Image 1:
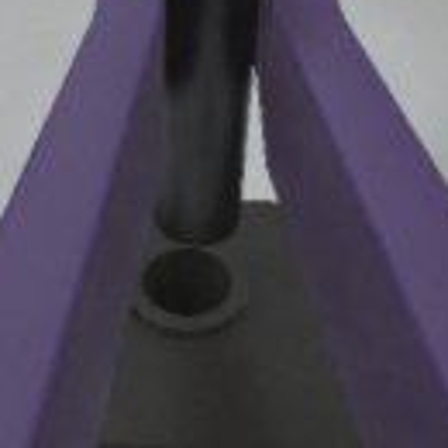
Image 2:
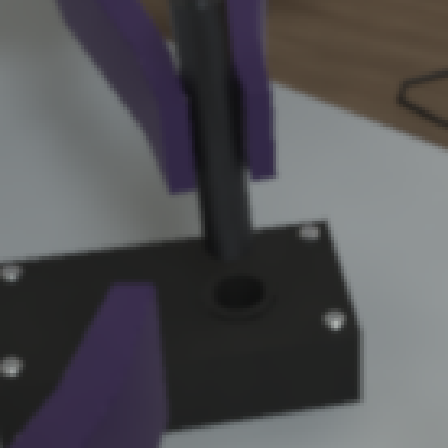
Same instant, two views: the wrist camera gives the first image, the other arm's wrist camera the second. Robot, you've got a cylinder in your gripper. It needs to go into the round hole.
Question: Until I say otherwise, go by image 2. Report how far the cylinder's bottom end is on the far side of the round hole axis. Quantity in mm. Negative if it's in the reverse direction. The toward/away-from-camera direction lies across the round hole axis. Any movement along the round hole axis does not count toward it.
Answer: 1.3

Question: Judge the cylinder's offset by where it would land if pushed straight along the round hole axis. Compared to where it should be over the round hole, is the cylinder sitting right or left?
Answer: left

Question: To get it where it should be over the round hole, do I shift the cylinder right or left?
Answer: right

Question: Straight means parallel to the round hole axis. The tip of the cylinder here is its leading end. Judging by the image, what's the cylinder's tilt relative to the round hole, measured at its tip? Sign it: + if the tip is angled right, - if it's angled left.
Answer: 2°

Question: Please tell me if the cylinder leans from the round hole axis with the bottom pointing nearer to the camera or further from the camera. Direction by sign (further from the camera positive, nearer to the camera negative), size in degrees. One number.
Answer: 0

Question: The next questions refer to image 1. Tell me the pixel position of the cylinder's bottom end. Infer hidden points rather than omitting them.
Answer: (196, 220)

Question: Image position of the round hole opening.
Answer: (186, 281)

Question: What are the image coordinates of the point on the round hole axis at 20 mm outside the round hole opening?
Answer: (188, 171)

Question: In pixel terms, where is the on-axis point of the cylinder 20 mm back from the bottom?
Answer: (204, 104)

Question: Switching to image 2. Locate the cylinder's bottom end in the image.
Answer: (230, 248)

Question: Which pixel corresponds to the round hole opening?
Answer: (238, 292)

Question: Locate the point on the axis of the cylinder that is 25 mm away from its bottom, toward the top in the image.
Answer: (218, 160)

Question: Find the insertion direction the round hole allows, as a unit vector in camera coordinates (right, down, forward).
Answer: [-0.02, 0.79, 0.62]

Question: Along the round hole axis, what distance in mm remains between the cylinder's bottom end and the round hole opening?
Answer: 12.6 mm

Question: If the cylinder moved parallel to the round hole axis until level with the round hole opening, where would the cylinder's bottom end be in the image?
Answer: (233, 288)

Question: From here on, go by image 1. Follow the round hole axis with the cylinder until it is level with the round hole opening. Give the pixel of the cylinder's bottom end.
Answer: (194, 289)

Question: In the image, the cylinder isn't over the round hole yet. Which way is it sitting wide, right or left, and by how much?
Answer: Right, 1.1 mm

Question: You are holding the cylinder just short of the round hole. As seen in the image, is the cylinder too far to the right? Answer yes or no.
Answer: Yes
